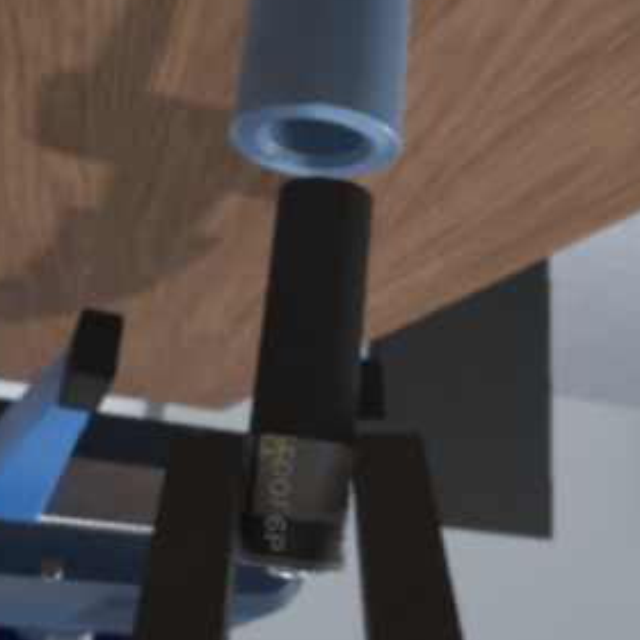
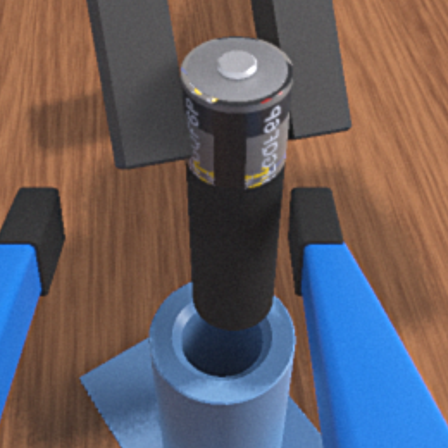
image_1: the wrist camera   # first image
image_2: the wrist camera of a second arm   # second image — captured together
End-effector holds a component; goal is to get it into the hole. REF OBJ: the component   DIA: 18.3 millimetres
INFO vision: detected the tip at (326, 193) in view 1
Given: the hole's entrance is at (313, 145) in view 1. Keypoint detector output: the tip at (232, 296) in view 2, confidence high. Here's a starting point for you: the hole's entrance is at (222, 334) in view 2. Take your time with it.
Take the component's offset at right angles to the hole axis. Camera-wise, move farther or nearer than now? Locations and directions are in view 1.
Farther
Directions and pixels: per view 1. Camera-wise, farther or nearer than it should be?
Nearer
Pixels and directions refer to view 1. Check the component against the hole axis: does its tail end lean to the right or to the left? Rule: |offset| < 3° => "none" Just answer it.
none
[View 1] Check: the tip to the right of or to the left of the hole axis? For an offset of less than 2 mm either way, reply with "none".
right
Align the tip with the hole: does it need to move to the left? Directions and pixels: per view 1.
yes
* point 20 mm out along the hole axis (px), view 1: (303, 239)
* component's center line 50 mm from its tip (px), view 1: (297, 467)
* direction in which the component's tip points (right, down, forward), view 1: [0.11, -0.92, 0.37]
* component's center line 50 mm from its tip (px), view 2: (235, 135)
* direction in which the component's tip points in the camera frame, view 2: [0.00, 0.69, 0.72]
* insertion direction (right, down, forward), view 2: [0.00, 0.69, 0.72]
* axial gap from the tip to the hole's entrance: 11 mm
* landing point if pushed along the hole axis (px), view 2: (232, 323)
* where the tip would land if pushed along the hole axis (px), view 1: (331, 142)
